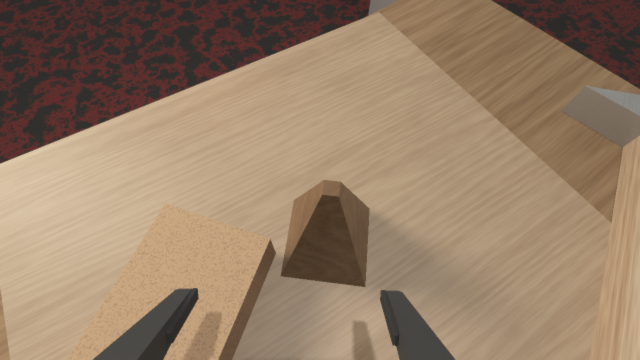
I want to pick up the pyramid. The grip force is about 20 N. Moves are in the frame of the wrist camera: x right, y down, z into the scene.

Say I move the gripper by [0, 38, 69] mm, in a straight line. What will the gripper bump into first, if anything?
The sponge

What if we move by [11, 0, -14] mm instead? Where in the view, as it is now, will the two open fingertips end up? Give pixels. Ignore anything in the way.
[218, 309] and [426, 311]

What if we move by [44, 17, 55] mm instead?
[324, 288] and [445, 289]

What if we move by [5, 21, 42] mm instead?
[243, 306] and [375, 307]
